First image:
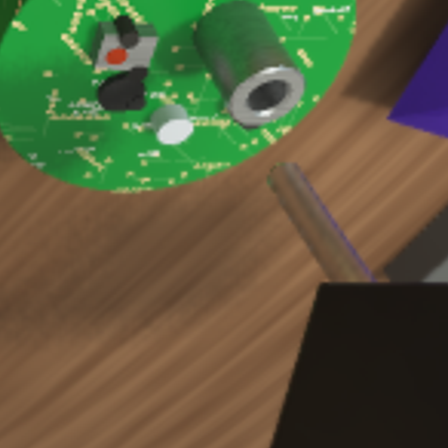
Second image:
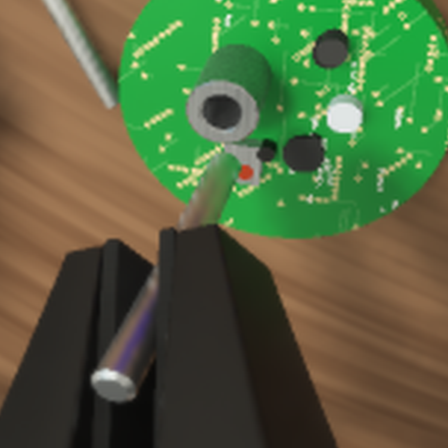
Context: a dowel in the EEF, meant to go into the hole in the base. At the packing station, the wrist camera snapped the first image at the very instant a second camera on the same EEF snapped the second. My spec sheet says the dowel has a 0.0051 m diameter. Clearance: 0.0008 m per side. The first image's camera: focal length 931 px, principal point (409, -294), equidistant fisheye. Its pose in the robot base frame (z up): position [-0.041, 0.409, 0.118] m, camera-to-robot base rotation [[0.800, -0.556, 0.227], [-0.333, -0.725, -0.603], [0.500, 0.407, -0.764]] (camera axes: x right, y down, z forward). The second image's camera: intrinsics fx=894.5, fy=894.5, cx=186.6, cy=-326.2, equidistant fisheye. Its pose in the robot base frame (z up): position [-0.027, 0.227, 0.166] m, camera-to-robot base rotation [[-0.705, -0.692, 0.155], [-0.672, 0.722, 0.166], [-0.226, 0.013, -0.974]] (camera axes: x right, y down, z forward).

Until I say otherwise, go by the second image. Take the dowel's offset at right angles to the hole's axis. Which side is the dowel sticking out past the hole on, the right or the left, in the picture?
right

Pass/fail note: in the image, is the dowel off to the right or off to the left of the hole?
Off to the right

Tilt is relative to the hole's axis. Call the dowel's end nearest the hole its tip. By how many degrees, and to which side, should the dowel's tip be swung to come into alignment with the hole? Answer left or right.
2 degrees, left

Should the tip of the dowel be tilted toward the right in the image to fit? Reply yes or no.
no

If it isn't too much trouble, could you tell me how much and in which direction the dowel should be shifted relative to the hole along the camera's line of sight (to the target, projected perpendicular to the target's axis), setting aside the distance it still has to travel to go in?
1 mm toward the camera

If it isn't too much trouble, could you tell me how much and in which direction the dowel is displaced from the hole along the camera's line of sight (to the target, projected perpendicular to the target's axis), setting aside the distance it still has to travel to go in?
1 mm away from the camera
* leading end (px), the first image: (280, 171)
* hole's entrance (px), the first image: (268, 98)
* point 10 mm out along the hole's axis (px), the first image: (297, 146)
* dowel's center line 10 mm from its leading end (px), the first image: (313, 222)
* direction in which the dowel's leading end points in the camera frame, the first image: [-0.52, -0.37, 0.77]
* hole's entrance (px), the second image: (221, 113)
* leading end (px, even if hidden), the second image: (226, 163)
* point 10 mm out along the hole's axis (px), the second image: (209, 143)
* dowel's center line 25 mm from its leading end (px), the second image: (181, 255)
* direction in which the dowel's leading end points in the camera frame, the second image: [0.27, -0.01, 0.96]
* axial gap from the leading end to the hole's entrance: 12 mm
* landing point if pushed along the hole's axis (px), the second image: (239, 128)
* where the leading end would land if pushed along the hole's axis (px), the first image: (248, 113)

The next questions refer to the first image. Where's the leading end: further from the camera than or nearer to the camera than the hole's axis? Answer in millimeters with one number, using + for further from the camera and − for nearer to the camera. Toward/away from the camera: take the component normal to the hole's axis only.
1

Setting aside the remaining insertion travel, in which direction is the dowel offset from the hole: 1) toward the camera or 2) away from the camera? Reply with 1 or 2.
2
